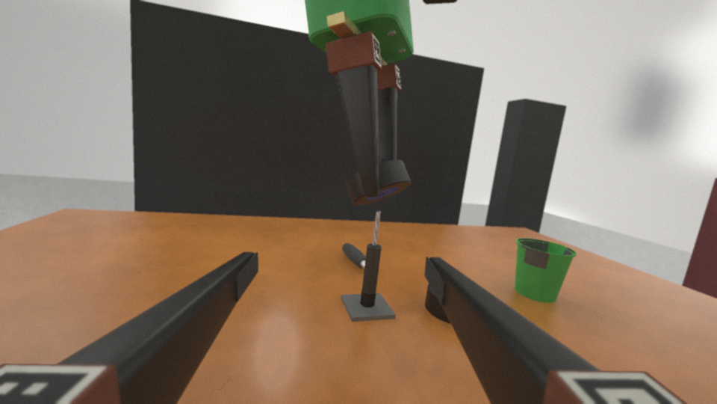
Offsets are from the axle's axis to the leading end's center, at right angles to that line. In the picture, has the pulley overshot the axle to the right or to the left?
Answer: It has overshot to the right.

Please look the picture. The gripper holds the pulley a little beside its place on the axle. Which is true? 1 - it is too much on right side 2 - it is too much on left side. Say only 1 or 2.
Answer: 1

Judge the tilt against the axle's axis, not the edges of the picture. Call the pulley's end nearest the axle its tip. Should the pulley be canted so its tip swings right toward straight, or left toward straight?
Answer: Left

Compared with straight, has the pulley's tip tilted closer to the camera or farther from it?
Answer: Closer to the camera.

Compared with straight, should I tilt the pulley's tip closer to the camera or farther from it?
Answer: Farther from the camera.
